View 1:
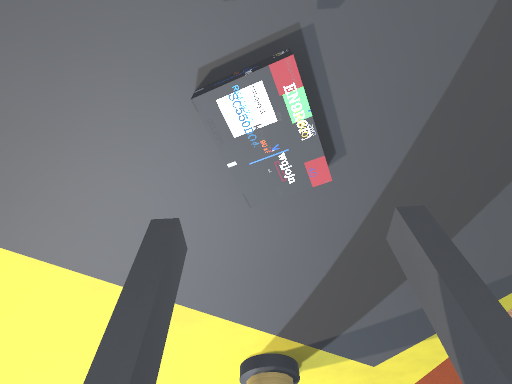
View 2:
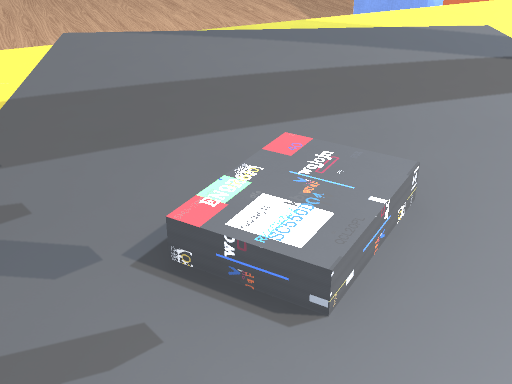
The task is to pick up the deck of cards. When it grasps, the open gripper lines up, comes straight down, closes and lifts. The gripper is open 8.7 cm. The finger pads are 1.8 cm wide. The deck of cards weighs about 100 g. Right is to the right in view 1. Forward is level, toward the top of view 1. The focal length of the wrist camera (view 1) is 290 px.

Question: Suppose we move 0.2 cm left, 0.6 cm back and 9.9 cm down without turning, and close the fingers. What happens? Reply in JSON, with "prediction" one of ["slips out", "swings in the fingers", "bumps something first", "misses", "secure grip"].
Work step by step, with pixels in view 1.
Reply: Open fingertips: (207, 141) and (329, 135)
Their height above the table: 1.3 cm
Way in: clear.
The fingers overlap it by 0.6 cm from their tips.
Width at the pads: 7.7 cm
Once gripped, the pads press on it about 20° from head-on.
Weight: about 100 g
Center of mass: (267, 138), 0.1 cm horizontally from the middle of where it's gripped
The pads can hold that.
Answer: {"prediction": "secure grip"}

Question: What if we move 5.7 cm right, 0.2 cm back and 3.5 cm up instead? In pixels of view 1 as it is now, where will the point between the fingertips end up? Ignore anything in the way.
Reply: (469, 304)

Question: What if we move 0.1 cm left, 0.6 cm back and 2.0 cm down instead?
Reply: (278, 207)

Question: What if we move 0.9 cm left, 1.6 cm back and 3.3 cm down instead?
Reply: (261, 207)

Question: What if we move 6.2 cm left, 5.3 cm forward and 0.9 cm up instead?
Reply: (84, 116)
